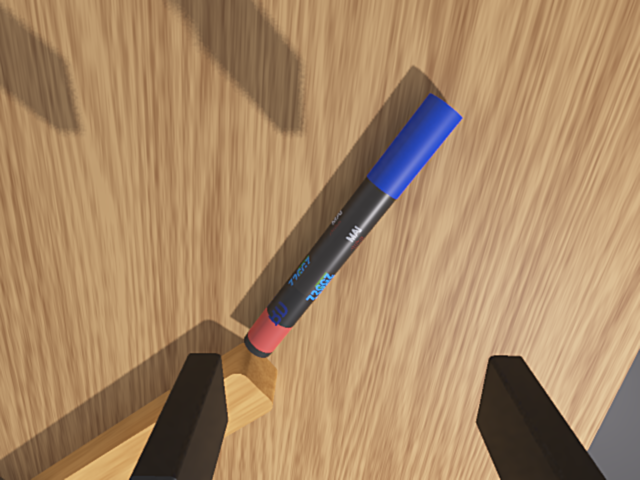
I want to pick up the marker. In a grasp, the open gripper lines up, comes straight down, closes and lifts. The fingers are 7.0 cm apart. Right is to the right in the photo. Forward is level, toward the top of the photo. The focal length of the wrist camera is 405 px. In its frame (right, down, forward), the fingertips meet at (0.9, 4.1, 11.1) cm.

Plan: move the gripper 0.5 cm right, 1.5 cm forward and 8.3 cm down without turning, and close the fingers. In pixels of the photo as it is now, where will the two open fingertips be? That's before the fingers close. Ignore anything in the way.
(275, 228) and (431, 229)

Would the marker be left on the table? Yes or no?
No

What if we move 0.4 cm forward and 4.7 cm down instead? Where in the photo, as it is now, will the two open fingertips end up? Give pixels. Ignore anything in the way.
(252, 290) and (437, 291)

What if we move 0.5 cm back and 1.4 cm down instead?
(236, 368) and (462, 370)

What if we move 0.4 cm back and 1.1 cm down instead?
(235, 373) and (465, 375)

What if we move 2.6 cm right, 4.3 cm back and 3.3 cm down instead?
(321, 413) and (501, 414)

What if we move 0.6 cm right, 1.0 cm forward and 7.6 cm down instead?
(276, 245) and (436, 246)

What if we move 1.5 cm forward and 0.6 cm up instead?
(215, 358) and (498, 360)

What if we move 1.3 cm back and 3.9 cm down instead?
(251, 340) and (438, 341)
